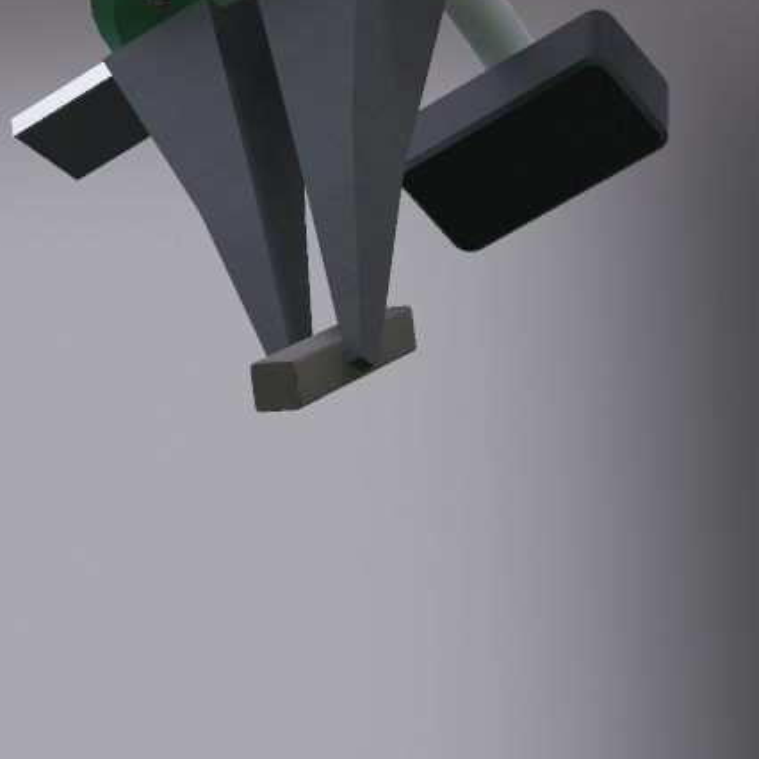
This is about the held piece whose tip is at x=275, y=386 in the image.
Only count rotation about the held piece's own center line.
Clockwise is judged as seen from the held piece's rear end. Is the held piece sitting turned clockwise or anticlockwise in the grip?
Anticlockwise

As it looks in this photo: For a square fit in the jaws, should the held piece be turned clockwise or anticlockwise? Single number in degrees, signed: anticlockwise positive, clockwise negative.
23

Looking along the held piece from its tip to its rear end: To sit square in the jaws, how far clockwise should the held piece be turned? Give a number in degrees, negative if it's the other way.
-23

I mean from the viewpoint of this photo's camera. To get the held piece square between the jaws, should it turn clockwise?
No
